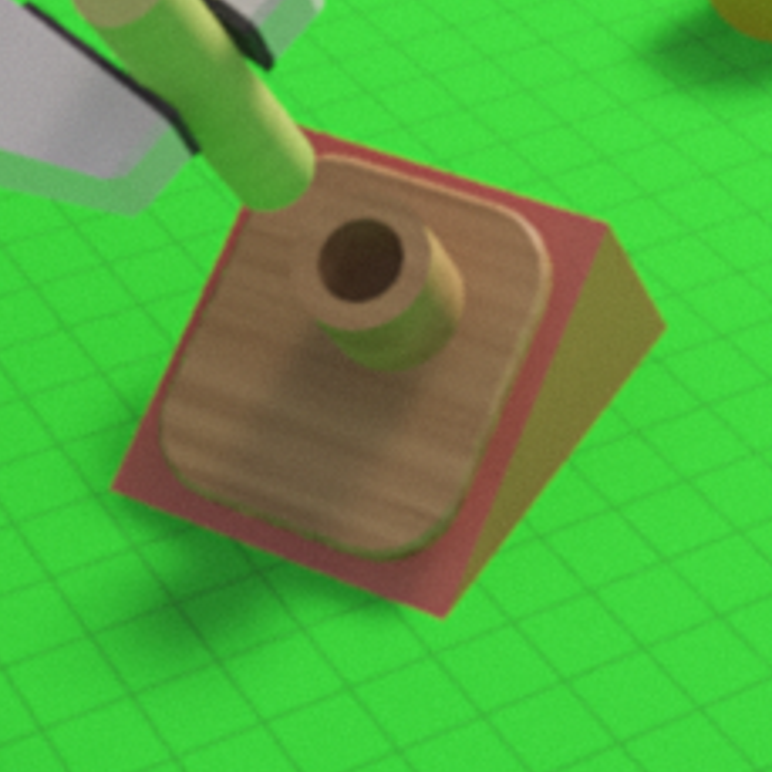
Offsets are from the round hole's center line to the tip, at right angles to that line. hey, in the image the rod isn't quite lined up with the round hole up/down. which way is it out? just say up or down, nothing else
up

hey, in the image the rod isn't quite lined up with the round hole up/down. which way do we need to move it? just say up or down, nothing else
down

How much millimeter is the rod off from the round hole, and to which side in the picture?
3.9 mm to the left

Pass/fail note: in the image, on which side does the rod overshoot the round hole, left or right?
Left
